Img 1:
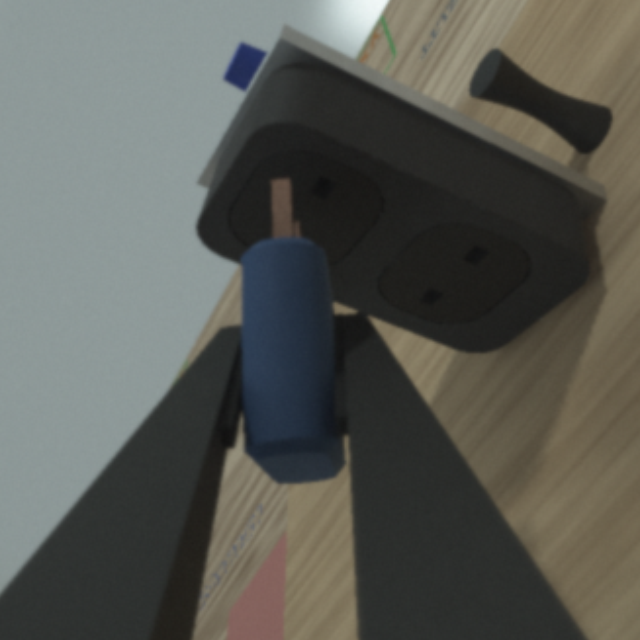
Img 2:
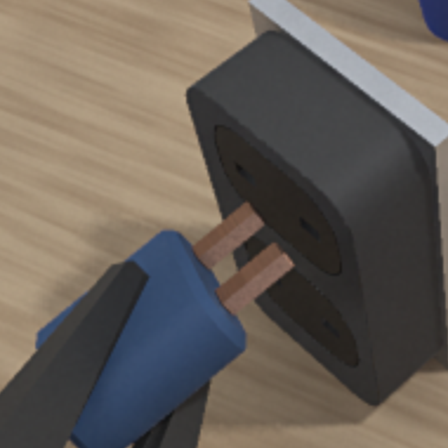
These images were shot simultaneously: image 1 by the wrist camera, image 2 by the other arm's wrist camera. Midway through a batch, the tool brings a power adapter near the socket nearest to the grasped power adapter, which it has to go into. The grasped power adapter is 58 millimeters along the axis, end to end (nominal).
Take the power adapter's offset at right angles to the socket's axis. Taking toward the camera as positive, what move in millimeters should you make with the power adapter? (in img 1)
-11.4 mm
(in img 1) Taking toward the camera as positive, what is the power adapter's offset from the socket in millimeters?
11.4 mm
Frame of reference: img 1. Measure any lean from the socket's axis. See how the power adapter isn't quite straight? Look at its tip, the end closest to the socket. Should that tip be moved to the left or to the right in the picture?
Right
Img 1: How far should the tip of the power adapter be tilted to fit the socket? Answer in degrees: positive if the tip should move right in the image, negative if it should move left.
+14°
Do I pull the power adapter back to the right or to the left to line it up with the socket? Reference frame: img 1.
right
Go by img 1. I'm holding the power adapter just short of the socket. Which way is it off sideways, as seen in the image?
Left.
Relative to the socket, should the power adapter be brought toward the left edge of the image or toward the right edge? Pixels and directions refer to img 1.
It should be brought toward the right edge.
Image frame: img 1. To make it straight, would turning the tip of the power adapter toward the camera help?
No
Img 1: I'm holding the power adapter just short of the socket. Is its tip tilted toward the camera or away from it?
Toward the camera.
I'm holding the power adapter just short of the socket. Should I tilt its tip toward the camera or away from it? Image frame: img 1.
Away from the camera.
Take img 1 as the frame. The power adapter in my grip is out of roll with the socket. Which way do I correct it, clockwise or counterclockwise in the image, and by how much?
Clockwise, by 30°.
